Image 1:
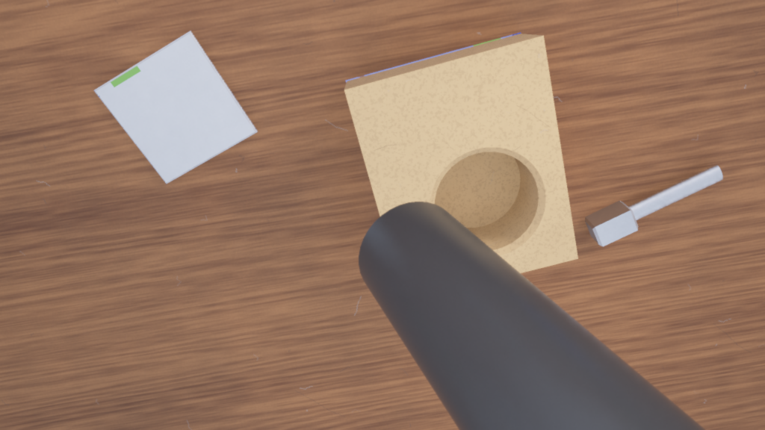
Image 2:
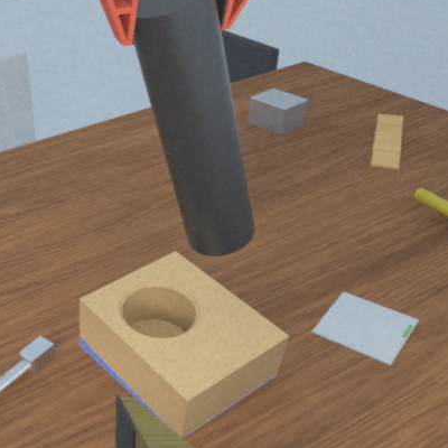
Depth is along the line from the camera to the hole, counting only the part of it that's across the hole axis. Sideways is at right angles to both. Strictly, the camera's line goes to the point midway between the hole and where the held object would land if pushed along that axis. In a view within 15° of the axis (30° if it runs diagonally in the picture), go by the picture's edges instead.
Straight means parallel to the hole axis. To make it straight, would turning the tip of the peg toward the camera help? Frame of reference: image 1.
No
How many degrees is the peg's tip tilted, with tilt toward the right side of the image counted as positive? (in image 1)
-14.5°
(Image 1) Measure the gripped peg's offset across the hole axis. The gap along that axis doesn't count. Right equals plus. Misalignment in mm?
-28.1 mm
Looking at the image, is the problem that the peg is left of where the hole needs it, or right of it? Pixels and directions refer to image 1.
It's left of it.
